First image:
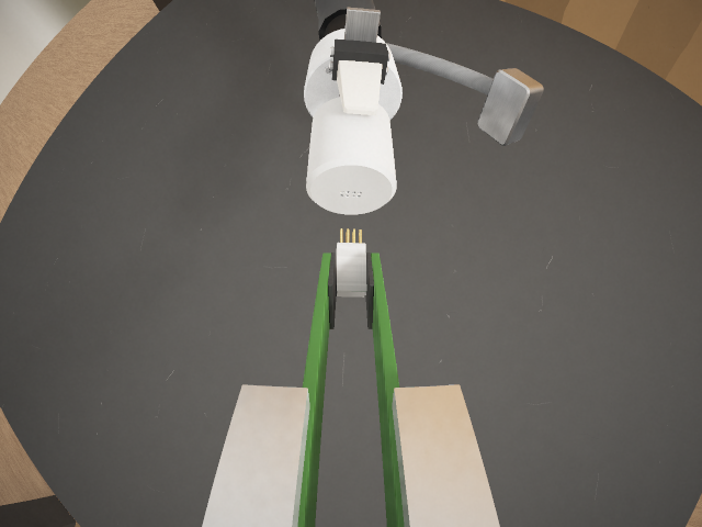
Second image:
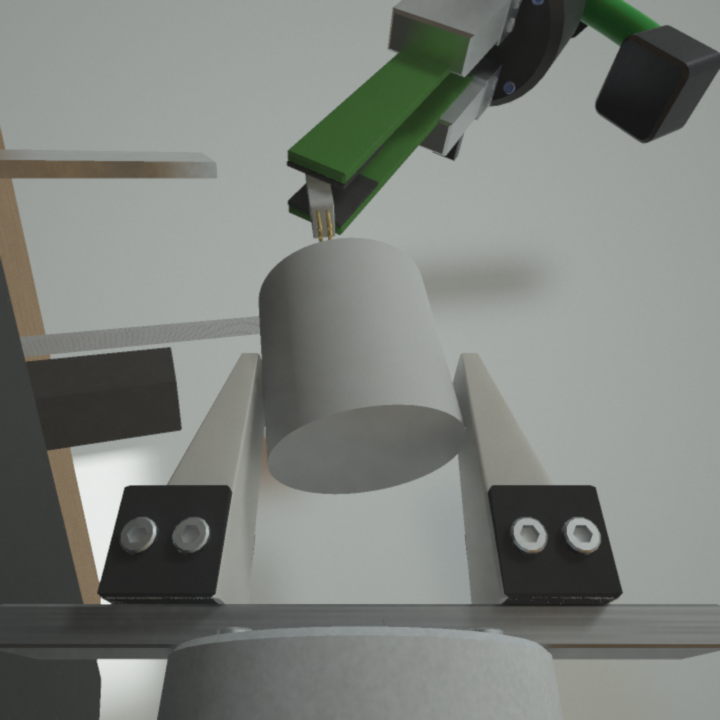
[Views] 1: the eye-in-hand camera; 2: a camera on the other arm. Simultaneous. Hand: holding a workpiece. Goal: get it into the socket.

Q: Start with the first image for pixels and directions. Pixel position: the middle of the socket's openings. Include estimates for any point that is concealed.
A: (350,194)
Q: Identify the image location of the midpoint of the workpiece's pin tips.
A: (350,231)
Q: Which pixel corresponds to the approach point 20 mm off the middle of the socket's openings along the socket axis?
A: (350,233)
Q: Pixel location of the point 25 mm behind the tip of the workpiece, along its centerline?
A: (351,288)
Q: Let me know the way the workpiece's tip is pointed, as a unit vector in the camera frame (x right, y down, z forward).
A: [-0.01, -0.90, 0.43]
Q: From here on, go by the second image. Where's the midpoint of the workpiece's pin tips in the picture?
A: (326,240)
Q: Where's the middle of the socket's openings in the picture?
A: (334,294)
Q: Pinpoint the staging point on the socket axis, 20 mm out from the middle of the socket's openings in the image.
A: (325,237)
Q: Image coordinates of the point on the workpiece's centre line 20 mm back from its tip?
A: (318,191)
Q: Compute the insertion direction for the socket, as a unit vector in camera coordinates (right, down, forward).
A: [0.15, 0.82, -0.56]
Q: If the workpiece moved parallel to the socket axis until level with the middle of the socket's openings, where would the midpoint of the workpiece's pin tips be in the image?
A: (335,294)
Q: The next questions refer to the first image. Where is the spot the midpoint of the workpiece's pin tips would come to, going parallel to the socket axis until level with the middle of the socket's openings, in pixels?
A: (350,194)
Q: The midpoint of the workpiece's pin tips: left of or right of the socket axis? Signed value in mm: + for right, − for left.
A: 0.0
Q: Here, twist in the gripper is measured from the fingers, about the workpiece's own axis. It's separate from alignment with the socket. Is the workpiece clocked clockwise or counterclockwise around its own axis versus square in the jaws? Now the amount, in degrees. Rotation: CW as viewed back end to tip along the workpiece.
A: clockwise, 5 degrees
